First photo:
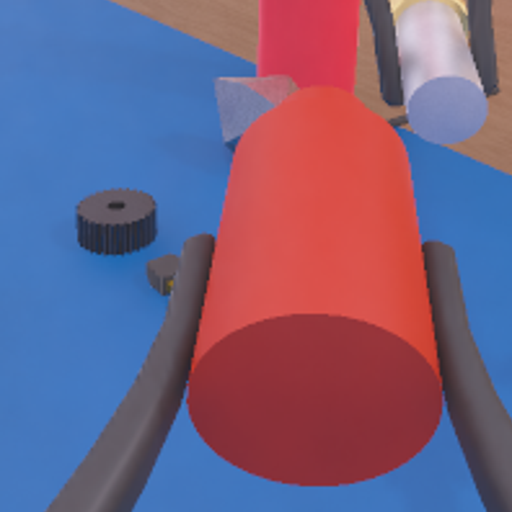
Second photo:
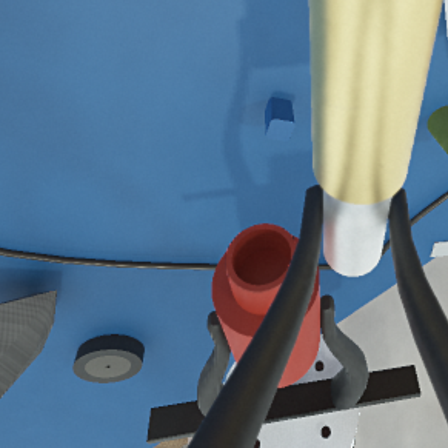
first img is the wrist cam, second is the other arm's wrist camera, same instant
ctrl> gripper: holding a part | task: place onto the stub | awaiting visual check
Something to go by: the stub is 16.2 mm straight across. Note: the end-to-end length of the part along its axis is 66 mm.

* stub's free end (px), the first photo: [447, 110]
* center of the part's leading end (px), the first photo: [321, 129]
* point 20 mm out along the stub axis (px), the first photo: [461, 168]
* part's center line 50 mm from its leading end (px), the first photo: [316, 314]
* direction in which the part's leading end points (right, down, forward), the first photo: [0.02, -0.48, 0.87]
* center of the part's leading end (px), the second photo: [261, 255]
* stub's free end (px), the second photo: [352, 247]
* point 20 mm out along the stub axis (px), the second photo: [349, 279]
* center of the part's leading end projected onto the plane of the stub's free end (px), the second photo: [260, 249]
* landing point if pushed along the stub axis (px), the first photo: [322, 119]
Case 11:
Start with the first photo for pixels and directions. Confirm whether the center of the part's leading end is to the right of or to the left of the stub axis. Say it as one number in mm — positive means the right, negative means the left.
-25.1
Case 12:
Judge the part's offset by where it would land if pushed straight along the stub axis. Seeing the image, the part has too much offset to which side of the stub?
The left
